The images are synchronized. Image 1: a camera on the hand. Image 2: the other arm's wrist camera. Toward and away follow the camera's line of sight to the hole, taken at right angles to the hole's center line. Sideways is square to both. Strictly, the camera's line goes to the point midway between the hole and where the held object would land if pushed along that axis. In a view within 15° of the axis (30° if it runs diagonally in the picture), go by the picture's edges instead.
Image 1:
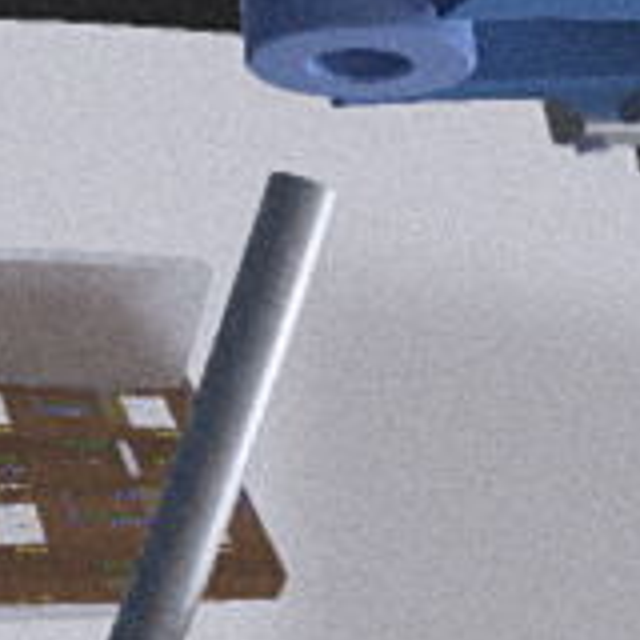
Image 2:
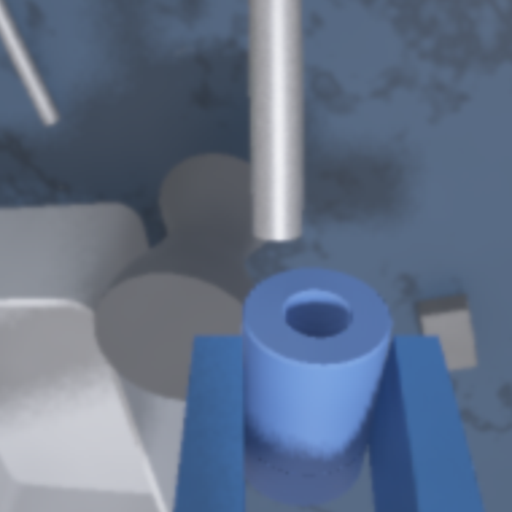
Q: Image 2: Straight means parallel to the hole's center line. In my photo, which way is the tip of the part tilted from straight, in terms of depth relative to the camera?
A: Toward the camera

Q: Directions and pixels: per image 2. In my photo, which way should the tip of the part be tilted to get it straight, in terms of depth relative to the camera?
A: Away from the camera

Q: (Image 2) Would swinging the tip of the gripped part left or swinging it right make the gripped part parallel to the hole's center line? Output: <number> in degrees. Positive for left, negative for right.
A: 4

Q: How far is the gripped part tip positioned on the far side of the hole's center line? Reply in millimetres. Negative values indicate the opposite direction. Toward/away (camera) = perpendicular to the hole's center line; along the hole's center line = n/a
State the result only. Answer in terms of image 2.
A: 3

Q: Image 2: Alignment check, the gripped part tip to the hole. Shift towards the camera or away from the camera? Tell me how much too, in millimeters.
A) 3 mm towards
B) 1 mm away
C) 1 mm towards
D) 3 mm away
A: A
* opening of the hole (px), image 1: [360, 66]
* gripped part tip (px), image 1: [303, 188]
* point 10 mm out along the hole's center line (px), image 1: [367, 182]
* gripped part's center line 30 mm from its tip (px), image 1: [190, 519]
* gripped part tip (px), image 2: [277, 232]
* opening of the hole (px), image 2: [317, 313]
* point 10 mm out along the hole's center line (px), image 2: [324, 249]
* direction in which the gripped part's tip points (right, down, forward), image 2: [0.02, 0.94, 0.33]
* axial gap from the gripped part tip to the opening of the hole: 10 mm
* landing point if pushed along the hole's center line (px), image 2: [273, 293]
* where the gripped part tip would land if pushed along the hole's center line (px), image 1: [297, 81]
